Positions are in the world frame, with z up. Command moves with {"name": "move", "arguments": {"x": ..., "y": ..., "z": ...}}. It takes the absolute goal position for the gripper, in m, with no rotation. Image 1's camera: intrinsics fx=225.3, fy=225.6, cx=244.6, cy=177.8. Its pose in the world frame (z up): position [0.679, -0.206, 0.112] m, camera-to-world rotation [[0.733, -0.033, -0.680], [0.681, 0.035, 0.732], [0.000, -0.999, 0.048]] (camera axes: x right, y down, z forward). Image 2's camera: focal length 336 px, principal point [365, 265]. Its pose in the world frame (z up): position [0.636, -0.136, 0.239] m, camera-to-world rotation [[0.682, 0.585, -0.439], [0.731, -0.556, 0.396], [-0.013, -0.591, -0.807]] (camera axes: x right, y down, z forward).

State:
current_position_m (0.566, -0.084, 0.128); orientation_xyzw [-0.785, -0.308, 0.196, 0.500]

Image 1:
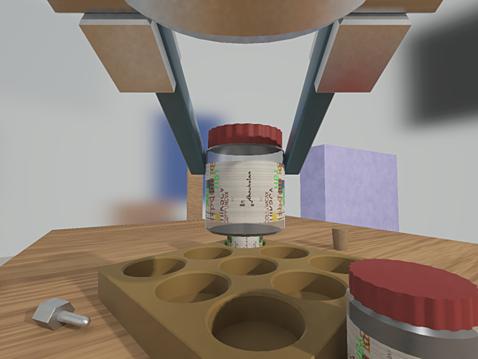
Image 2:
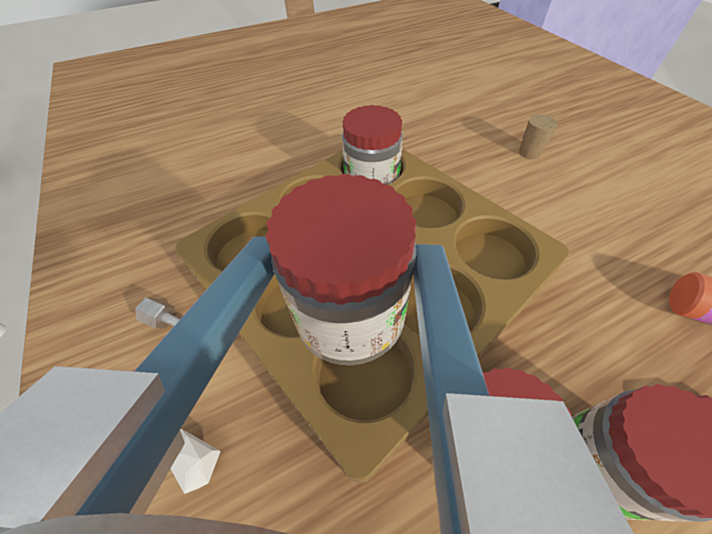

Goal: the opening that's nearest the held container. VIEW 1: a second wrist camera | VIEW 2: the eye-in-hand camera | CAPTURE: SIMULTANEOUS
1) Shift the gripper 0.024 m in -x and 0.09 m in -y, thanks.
{"name": "move", "arguments": {"x": 0.542, "y": -0.174, "z": 0.128}}
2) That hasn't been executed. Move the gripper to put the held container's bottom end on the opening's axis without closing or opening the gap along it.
{"name": "move", "arguments": {"x": 0.576, "y": -0.084, "z": 0.128}}
